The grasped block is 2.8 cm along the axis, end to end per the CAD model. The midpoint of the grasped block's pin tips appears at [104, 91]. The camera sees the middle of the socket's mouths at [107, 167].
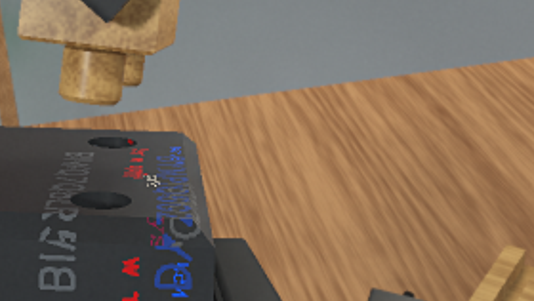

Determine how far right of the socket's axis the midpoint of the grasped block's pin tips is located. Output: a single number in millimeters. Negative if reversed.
-0.5

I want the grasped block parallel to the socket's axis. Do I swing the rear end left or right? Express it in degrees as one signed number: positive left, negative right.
6

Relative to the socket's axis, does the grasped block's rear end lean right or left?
right

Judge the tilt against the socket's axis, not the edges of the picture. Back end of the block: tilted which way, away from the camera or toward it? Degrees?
Away from the camera, 5°

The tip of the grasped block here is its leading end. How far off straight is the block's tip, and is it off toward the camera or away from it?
5°, toward the camera

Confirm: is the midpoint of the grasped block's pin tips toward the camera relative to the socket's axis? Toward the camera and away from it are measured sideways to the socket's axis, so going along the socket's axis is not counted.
yes

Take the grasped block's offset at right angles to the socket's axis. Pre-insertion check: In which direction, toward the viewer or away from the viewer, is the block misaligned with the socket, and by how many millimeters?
Toward the viewer, 8.9 mm

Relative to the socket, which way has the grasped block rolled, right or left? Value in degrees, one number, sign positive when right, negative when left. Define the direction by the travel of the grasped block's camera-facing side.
-4
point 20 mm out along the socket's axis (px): [110, 20]
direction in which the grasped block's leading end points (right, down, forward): [-0.12, 0.99, 0.03]
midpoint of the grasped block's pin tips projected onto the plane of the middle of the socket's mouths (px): [103, 186]
